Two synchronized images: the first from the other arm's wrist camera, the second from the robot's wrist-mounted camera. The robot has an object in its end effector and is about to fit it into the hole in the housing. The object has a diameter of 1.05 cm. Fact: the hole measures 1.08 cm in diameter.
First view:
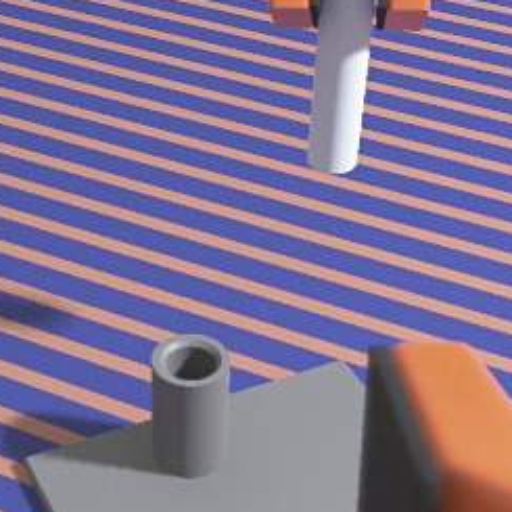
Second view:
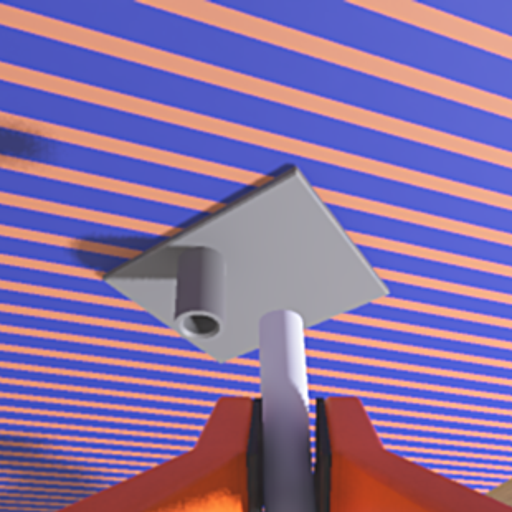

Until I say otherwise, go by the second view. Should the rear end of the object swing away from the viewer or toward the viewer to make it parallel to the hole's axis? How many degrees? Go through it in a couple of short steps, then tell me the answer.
If it were straight, the object would be seen about 53° from end-on
It's seen about 53° from end-on
Its rear end leans 53 - 53 = 0°
So: 0°
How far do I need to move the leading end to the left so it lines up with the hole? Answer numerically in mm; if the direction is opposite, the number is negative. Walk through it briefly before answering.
Leading end at (280, 323), hole at (199, 327)
Gap along the axis ≈ 27.7 mm
Pushed straight in, it lands at (275, 240)
Its miss has a component of 75.6 px to the right
Scale that way ≈ 3.42 px/mm
Offset = 75.6 / 3.42 = 22.1 mm
So: 22.1
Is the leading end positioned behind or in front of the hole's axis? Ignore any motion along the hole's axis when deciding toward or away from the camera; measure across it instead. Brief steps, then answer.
The second view: leading end at (280, 323), hole at (199, 327)
The first view: leading end at (331, 160), hole at (190, 359)
Let g be the gap along the axis, d the offset away from the second view's camera, and s the offset to the right in the second view
s ≈ 22.1 mm
In the second view it looks -1.9 mm out along the axis: 0.8 g + 0.6 d - 0.04 s = -1.9
In the first view it looks 43.0 mm out along the axis: 0.75 g - 0.65 d - 0.13 s = 43.0
Solving: g = 27.7 mm, d = -38.6 mm
So: In front
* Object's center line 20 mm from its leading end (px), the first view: (339, 76)
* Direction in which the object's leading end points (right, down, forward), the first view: [0.00, 0.75, 0.66]
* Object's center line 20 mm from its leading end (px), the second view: (283, 394)
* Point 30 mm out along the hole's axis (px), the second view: (196, 409)
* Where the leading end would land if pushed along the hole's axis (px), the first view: (321, 263)
